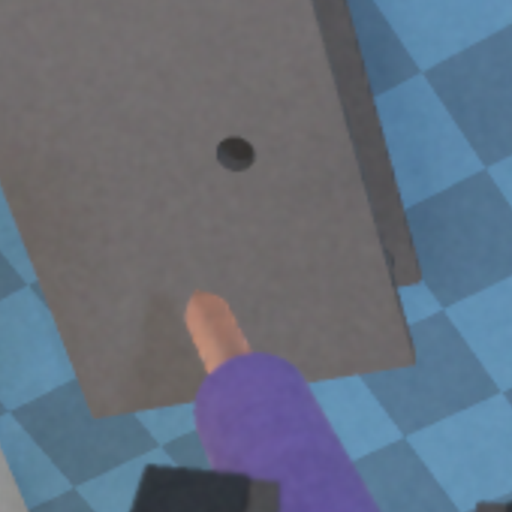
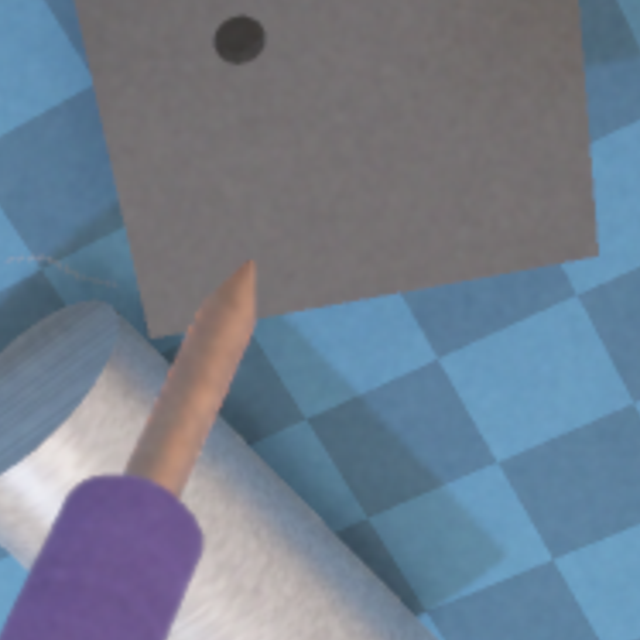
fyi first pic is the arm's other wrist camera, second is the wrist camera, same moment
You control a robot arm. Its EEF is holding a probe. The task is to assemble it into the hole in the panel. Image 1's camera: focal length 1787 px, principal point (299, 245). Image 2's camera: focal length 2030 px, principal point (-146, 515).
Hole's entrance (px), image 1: (235, 154)
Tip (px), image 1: (196, 292)
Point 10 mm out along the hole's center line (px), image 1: (226, 189)
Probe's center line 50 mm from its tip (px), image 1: (286, 477)
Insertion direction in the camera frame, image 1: [0.10, -0.51, 0.85]
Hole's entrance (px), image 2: (239, 40)
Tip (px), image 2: (250, 263)
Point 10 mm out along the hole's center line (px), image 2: (244, 79)
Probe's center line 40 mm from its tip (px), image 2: (109, 579)
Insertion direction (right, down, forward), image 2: [0.10, -0.58, 0.81]
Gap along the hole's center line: 41.6 mm
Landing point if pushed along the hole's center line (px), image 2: (228, 74)
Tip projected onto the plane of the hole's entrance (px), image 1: (240, 129)
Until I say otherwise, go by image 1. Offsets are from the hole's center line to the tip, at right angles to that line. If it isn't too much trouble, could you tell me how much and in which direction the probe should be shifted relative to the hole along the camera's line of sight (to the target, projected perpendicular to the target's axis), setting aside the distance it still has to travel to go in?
4.0 mm away from the camera
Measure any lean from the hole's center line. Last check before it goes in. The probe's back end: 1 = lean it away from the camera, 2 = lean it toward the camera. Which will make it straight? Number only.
1
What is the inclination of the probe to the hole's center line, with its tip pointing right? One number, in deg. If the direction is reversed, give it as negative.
-14
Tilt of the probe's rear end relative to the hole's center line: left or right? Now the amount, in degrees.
Right, 14 degrees
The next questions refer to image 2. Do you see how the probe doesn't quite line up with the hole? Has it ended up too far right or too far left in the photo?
It's ended up too far left.
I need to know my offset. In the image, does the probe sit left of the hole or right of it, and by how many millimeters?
Left of it, 1.6 mm
